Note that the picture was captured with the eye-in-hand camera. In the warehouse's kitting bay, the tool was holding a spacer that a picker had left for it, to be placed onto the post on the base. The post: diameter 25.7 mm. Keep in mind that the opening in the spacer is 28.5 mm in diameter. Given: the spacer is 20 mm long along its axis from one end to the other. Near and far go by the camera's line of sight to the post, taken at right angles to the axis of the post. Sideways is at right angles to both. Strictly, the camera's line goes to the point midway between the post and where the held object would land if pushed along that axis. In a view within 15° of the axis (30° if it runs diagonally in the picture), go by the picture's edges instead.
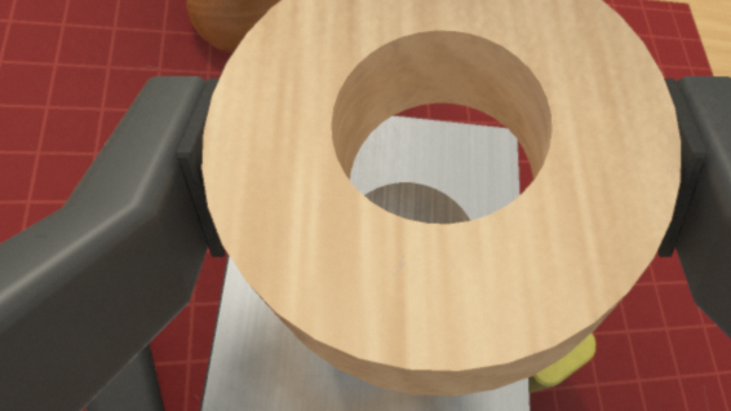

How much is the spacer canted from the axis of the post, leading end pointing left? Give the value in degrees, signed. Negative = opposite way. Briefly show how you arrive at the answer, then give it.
Leading end at (441, 182)
10 mm back along its center line: (441, 153)
If it were straight, that would be at (455, 154)
The difference has a component of 13.1 px left
At about 7.06 px/mm, that's 13.1 / 7.06 = 1.9 mm
Its tail end leans asin(1.9 / 10) = 11° that way, so its leading end points right
=> -11
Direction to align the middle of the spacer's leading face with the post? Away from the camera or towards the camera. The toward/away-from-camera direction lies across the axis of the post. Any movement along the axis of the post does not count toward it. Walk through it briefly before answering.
Leading end at (441, 182), post at (409, 251)
Gap along the axis ≈ 18.7 mm
Pushed straight on, it lands at (421, 222)
Its miss has a component of 30.9 px away from the camera
Scale that way ≈ 5.45 px/mm
Offset = 30.9 / 5.45 = 5.7 mm
=> Towards
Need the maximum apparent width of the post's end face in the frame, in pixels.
148
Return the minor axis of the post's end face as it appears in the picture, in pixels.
142
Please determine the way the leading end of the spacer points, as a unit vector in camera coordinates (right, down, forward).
[0.00, 0.52, 0.85]
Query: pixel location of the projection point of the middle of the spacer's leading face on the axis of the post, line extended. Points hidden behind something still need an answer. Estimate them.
(428, 214)
